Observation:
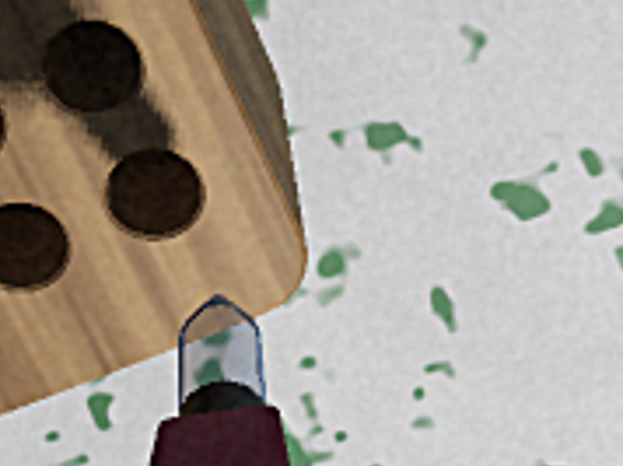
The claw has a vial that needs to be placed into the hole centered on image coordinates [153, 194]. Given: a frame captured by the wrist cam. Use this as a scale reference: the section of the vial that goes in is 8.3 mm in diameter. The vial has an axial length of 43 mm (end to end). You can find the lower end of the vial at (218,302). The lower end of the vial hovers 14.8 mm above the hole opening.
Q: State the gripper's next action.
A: Shift the vial 7 mm left and 5 mm towards the camera. Then push it straight in.
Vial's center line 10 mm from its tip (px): (220,355)
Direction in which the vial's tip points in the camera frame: [-0.03, -0.36, 0.93]
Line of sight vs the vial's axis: 31°
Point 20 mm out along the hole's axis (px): (151,284)
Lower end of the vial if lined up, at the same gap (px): (151,259)
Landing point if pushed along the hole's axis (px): (214,235)
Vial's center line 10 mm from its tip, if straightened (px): (220,355)
